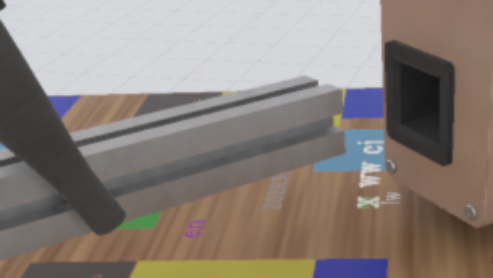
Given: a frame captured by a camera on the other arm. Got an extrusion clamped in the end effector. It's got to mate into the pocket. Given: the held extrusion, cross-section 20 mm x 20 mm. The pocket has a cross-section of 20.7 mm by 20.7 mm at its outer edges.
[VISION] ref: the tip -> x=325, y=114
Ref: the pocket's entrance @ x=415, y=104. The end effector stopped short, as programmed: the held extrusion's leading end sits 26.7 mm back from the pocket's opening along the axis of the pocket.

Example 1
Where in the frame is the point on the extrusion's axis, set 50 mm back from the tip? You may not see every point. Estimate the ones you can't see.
x=180, y=154

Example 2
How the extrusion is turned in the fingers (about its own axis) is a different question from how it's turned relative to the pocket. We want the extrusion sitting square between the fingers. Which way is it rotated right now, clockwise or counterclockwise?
Right now it's rotated counterclockwise, by 12.4°.

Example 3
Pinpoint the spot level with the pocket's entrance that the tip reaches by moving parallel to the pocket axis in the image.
x=393, y=93

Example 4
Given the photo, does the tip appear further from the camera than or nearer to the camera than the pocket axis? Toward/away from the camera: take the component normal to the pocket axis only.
Further

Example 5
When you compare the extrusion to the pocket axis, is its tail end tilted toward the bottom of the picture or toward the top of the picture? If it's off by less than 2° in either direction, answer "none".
none

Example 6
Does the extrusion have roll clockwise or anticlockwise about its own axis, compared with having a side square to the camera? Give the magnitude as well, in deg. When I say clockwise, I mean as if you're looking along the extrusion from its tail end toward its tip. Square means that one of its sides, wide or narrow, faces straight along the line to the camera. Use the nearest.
Clockwise, 21.0°

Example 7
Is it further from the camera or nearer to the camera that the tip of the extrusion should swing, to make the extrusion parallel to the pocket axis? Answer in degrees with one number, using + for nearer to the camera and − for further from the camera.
+3.5

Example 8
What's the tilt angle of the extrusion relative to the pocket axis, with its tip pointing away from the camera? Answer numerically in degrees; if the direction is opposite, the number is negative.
+3.5

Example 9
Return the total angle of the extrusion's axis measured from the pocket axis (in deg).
3.7°
